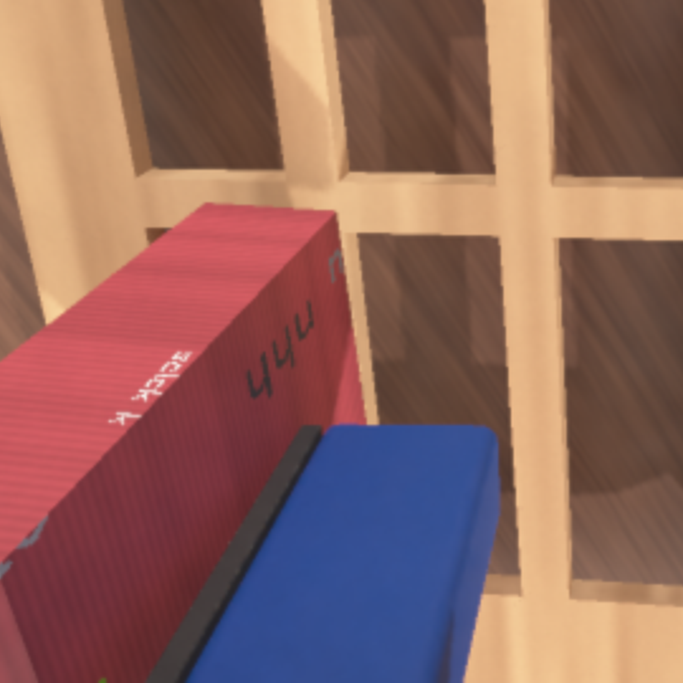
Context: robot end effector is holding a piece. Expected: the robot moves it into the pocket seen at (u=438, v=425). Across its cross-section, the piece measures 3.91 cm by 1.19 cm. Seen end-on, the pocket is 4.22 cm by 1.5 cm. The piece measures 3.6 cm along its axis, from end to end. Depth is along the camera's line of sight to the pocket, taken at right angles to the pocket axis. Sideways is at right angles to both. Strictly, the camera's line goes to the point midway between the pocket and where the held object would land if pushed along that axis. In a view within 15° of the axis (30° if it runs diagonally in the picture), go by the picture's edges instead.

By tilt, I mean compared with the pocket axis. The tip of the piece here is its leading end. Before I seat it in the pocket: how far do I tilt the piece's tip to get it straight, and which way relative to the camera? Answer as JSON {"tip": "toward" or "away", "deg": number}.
{"tip": "away", "deg": 5.3}
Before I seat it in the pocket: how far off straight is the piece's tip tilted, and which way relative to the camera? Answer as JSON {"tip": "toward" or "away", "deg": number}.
{"tip": "toward", "deg": 5.3}
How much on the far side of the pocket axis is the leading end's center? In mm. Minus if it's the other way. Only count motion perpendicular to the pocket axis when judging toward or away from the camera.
-0.8
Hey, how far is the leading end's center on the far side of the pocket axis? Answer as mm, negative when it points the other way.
-0.8
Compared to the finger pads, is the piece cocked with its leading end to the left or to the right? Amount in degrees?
right, 7.0°
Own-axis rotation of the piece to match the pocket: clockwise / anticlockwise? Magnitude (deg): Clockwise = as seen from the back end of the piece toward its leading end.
anticlockwise, 1.2°
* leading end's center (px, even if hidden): (307, 386)
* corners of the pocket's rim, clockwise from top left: (344, 232), (499, 236), (522, 596), (386, 587)
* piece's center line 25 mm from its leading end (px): (124, 639)
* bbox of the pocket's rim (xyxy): [344, 232, 522, 596]
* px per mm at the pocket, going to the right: 9.9
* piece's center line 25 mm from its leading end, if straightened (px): (132, 617)
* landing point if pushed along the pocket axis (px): (330, 356)
